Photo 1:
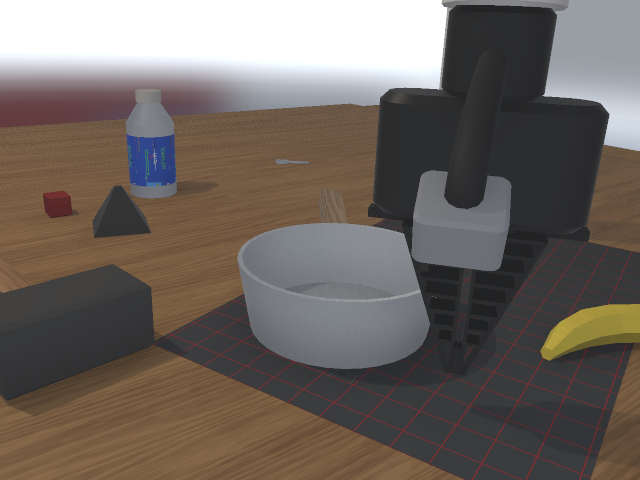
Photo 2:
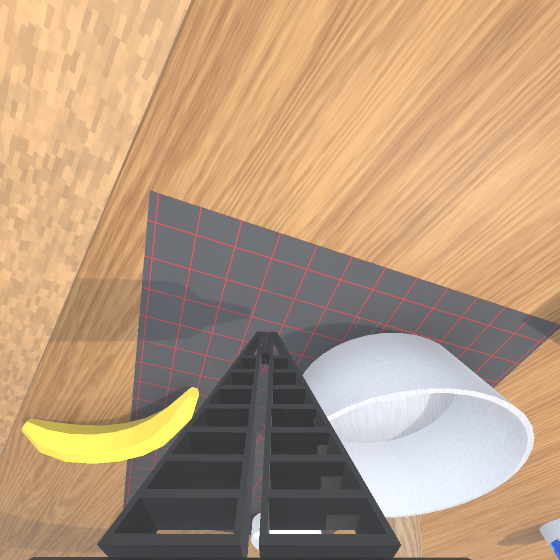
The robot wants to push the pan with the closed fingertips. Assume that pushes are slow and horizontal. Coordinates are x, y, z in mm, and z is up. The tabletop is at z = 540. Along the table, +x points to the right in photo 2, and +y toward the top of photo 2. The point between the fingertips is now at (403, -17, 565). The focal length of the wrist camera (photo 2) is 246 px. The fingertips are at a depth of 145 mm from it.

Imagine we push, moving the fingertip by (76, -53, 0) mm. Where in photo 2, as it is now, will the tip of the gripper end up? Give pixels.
(379, 396)

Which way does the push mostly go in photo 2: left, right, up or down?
right

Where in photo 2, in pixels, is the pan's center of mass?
(385, 422)

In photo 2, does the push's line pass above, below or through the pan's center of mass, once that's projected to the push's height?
Above it

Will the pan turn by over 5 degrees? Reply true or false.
true

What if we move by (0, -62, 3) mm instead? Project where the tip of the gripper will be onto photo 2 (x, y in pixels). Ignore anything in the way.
(269, 408)

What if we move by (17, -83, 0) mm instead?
(293, 422)

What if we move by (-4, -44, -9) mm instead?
(263, 376)
